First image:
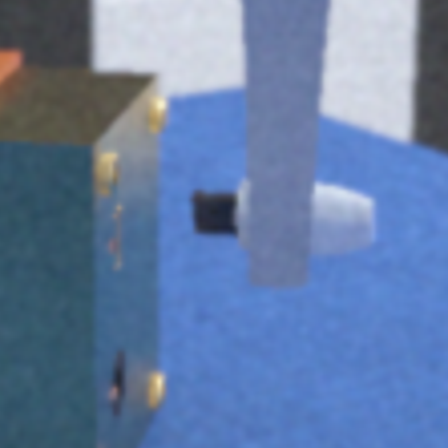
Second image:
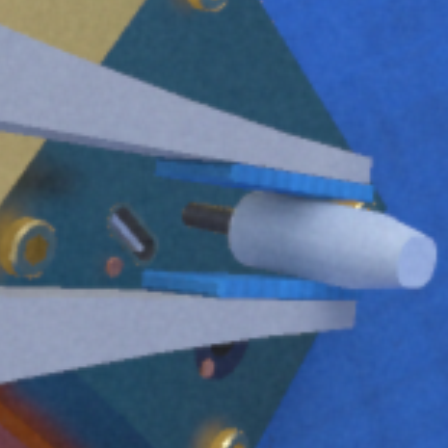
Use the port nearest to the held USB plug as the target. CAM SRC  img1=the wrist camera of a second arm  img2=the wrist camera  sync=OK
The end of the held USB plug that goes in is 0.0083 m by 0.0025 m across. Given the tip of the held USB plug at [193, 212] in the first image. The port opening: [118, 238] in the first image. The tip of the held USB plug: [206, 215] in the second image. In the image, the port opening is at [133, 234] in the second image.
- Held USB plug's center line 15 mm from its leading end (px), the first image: [296, 218]
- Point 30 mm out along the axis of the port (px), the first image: [324, 251]
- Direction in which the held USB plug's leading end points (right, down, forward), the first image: [-0.98, -0.07, 0.18]
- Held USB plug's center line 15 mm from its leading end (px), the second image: [325, 241]
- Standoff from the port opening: 11 mm
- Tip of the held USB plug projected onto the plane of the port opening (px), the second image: [126, 198]
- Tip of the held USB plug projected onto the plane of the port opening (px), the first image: [121, 208]
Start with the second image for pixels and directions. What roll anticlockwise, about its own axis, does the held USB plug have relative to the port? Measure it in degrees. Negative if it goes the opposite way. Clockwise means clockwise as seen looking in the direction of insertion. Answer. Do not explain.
+30.9
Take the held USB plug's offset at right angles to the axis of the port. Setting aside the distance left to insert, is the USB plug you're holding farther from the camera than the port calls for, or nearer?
Nearer
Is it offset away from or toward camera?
Toward
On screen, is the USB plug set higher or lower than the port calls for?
higher
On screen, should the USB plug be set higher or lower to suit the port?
lower
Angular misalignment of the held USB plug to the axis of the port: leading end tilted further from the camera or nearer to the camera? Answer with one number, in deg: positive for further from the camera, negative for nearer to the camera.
0.0
